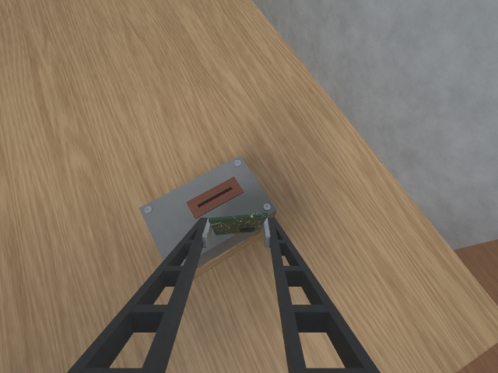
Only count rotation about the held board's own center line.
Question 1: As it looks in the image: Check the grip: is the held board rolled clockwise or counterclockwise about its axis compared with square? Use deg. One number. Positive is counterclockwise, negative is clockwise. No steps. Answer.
5.8
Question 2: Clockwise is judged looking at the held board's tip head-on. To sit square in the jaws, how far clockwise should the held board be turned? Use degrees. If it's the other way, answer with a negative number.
-5.8
